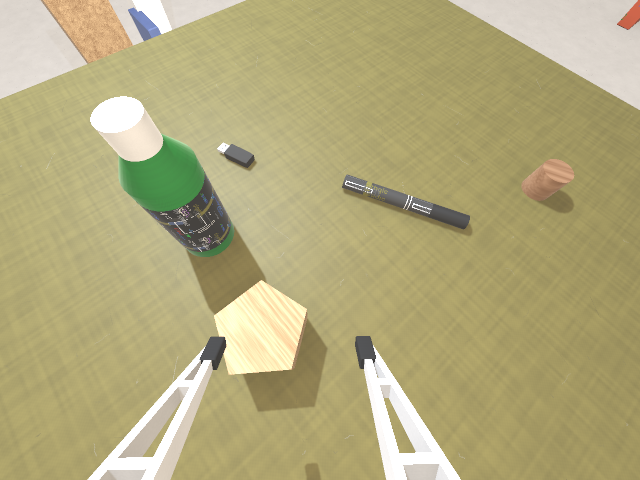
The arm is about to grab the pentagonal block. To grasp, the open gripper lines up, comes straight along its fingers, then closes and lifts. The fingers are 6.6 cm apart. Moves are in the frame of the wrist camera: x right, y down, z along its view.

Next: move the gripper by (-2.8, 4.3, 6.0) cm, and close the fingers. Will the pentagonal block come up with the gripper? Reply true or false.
false

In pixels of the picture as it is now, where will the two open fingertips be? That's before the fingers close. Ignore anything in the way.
(215, 370) and (306, 370)

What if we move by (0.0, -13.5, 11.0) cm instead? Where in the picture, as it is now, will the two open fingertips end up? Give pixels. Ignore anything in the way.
(267, 148) and (339, 149)

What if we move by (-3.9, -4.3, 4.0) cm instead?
(185, 253) and (287, 254)
